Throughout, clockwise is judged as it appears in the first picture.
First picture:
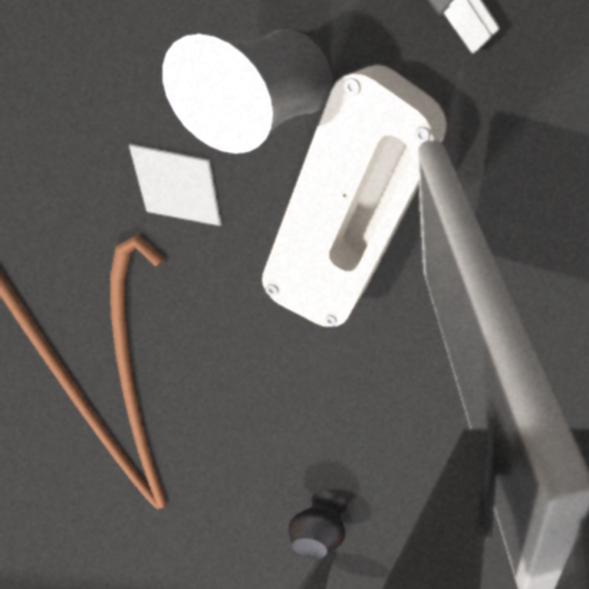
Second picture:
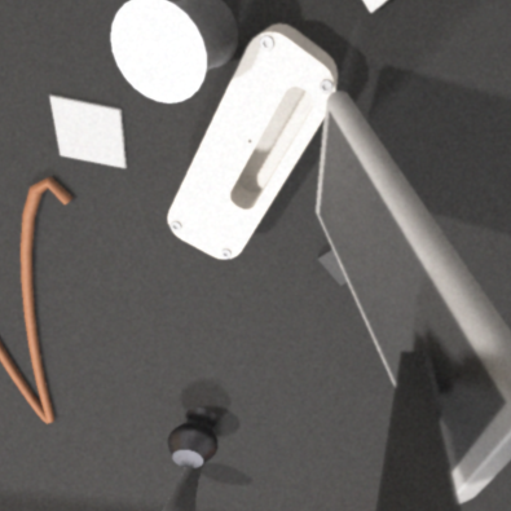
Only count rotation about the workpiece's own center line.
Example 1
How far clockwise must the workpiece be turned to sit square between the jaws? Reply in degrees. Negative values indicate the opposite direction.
-7
